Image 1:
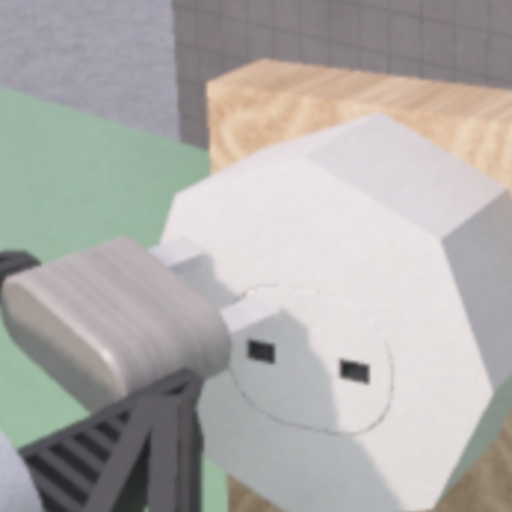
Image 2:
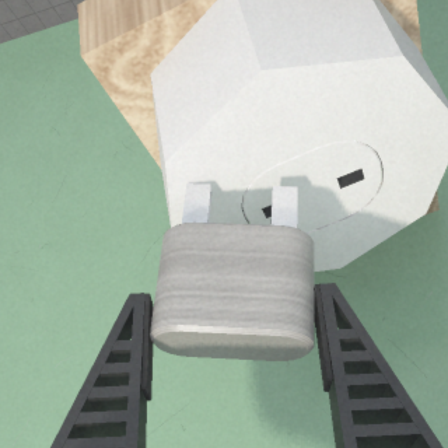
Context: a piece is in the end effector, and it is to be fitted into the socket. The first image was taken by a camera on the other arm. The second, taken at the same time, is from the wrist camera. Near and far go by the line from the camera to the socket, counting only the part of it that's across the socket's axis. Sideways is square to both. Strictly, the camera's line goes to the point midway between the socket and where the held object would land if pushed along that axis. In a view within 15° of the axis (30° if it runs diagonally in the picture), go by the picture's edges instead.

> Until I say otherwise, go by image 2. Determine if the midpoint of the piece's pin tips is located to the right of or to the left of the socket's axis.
Left

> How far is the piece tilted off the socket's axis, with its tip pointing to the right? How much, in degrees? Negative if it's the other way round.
15

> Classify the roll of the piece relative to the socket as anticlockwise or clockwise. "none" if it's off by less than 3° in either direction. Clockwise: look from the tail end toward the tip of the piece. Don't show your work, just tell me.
Clockwise

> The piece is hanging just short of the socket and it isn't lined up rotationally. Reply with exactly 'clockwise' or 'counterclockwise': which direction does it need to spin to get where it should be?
counterclockwise

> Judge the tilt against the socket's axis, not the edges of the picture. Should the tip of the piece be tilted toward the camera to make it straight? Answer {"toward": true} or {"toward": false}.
{"toward": false}

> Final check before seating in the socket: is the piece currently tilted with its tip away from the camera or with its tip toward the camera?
It is tilted with its tip 3° toward the camera.

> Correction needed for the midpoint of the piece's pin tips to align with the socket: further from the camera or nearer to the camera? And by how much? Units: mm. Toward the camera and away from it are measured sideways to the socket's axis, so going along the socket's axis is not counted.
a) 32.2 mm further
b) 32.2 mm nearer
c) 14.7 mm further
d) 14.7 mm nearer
c

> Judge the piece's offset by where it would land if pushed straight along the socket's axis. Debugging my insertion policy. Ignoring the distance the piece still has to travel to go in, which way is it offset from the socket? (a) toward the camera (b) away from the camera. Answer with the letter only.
a
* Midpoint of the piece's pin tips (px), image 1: (229, 280)
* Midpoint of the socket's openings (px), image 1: (307, 361)
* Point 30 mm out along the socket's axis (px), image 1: (233, 420)
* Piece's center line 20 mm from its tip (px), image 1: (155, 310)
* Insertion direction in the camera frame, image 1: [0.44, -0.43, 0.79]
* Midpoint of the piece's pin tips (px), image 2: (242, 188)
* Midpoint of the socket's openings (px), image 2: (312, 194)
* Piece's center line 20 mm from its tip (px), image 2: (237, 255)
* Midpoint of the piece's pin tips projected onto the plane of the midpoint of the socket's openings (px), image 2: (239, 178)
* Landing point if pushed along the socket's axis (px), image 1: (238, 274)
